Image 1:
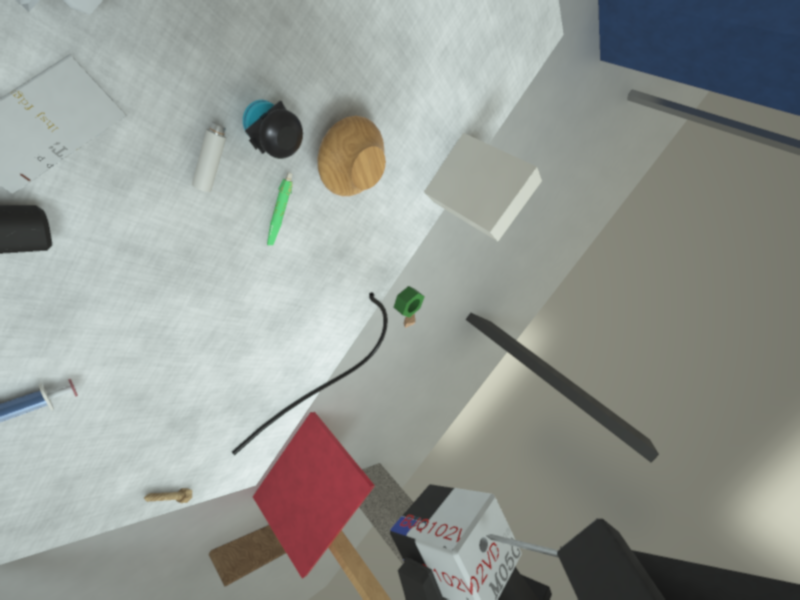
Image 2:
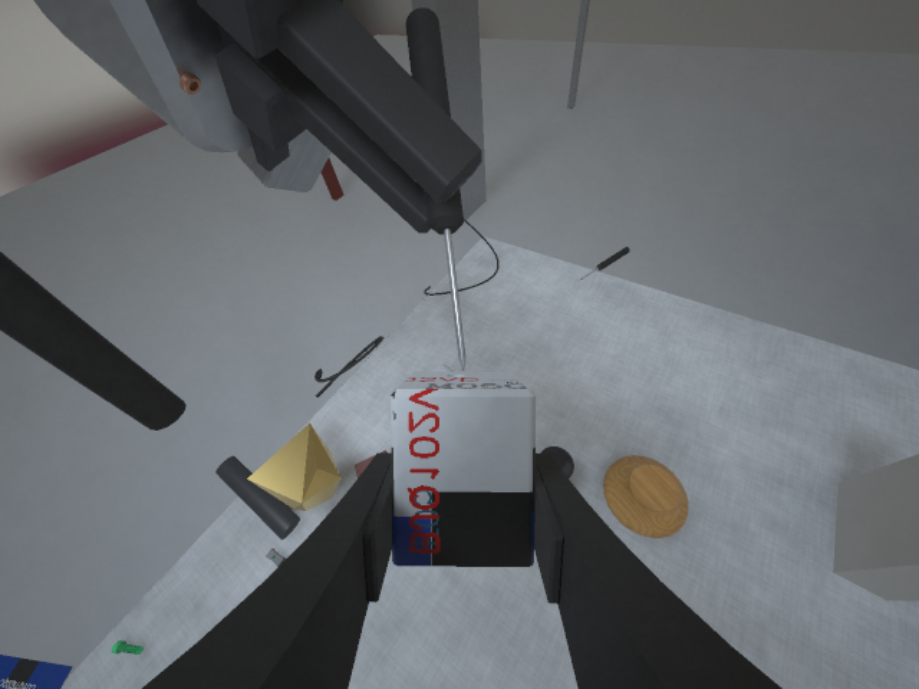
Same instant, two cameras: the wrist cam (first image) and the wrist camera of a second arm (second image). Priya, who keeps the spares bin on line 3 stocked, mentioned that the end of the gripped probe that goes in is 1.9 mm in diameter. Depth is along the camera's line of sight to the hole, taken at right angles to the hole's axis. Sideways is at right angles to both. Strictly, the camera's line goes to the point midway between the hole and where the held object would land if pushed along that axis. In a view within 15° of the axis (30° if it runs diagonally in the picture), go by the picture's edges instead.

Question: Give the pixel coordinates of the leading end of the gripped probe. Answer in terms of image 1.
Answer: (486, 535)
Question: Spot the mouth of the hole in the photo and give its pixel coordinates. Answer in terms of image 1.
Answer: (483, 544)
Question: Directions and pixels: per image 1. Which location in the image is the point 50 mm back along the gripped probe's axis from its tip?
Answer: (622, 570)
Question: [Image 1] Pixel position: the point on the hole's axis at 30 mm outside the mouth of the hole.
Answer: (565, 567)
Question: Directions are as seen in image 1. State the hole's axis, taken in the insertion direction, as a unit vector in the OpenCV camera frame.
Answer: [-0.63, 0.24, 0.74]
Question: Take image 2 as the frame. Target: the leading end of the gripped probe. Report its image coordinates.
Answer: (463, 370)
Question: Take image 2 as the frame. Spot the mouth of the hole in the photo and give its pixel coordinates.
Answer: (455, 375)
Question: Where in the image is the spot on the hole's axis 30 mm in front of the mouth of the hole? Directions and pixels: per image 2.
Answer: (455, 252)
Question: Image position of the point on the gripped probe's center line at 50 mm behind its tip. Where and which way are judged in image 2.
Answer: (441, 183)
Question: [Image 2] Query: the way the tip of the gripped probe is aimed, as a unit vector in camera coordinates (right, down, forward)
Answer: [0.12, 0.99, -0.10]
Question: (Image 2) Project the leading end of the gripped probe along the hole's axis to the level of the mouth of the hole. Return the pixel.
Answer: (463, 374)
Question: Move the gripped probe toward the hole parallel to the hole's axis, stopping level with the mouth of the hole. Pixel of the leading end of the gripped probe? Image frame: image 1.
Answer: (483, 535)
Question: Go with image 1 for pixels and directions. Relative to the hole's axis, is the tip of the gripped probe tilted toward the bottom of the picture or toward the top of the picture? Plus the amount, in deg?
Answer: 0 degrees
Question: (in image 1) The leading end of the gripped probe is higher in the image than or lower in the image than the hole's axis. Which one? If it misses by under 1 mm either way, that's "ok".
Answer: Higher
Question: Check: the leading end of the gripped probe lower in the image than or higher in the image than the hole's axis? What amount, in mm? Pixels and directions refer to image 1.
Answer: Higher, 3 mm
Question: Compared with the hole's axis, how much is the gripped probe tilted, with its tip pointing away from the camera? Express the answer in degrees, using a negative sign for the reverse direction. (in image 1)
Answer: 11
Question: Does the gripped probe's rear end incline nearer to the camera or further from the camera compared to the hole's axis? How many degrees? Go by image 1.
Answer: Nearer, 11 degrees
